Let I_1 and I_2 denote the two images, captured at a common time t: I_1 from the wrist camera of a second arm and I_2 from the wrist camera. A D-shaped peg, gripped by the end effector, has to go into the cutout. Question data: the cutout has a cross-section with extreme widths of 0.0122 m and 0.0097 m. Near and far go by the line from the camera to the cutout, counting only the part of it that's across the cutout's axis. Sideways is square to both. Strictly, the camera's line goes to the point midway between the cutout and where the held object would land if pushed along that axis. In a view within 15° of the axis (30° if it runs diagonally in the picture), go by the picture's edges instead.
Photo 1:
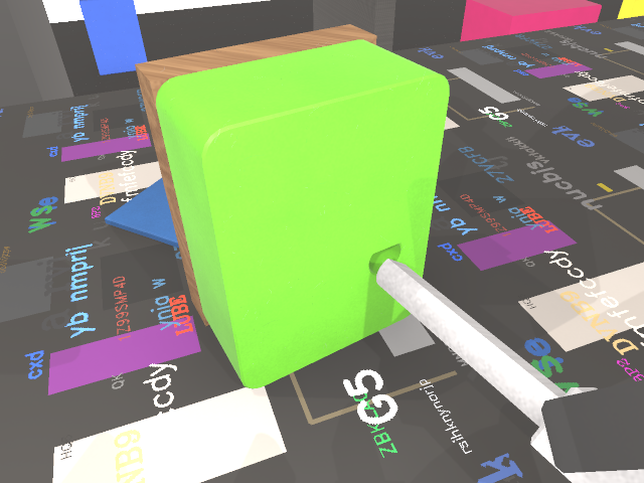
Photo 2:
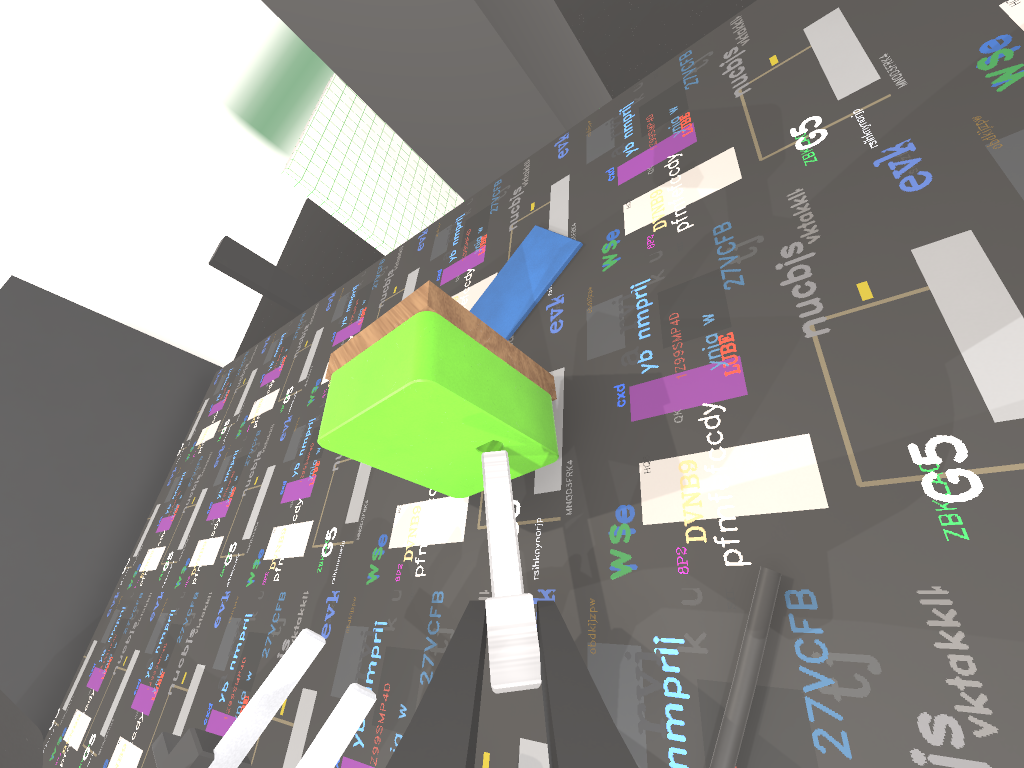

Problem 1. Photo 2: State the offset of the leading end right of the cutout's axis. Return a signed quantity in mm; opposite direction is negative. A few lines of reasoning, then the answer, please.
Leading end at (494, 455), cutout at (490, 447)
Gap along the axis ≈ 2.9 mm
Pushed straight in, it lands at (494, 449)
Its miss has a component of 4.4 px right
Scale that way ≈ 2.25 px/mm
Offset = 4.4 / 2.25 = 2.0 mm
Answer: +2.0
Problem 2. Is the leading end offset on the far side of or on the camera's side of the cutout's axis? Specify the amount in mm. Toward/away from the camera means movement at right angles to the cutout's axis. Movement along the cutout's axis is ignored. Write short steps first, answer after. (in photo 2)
Photo 2: leading end at (494, 455), cutout at (490, 447)
Photo 1: leading end at (391, 270), cutout at (385, 258)
Let g be the gap along the axis, d the offset away from photo 2's camera, and s the offset to the right in photo 2
s ≈ 1.9 mm
In photo 2 it looks 3.5 mm out along the axis: 0.88 g + 0.48 d = 3.5
In photo 1 it looks 1.7 mm across the axis (down is positive): 0.98 d - 0.22 s = 1.7
Solving: g = 2.8 mm, d = 2.2 mm
Answer: Far side, 2.2 mm
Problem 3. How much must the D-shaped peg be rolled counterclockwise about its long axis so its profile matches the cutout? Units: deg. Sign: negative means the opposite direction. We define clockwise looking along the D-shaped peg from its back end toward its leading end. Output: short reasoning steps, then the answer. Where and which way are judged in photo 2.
Across its leading end, its midline runs from (481, 456) to (507, 453)
Matched to the cutout, that would run from (484, 460) to (504, 449)
So it's rolled about 39° clockwise
Answer: +39
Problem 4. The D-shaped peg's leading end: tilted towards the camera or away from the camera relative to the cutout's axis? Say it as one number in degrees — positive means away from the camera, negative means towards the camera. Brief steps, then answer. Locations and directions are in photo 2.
If it were straight, the D-shaped peg would be seen about 62° from end-on
It's seen about 60° from end-on
Its back end leans 62 - 60 = 2° towards the camera, so its leading end points away from the camera
Answer: +2
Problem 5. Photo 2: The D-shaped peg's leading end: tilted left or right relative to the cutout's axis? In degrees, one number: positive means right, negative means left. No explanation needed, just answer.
-3
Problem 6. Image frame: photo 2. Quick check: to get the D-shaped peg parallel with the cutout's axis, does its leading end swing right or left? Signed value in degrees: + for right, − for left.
+3
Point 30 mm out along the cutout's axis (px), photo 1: (451, 319)
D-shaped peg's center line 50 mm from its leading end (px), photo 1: (523, 381)
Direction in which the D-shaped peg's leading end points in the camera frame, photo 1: [-0.56, -0.51, 0.65]
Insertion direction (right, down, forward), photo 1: [-0.51, -0.53, 0.68]
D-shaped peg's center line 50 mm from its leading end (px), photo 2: (505, 571)
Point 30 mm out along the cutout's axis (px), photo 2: (492, 512)
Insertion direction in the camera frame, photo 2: [-0.06, -0.81, 0.59]
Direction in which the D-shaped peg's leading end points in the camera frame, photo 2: [-0.11, -0.78, 0.62]
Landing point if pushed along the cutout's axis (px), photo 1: (385, 265)
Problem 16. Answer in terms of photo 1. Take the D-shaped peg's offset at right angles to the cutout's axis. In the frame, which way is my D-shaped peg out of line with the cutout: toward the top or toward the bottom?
bottom
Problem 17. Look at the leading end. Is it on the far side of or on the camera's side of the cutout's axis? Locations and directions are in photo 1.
Far side
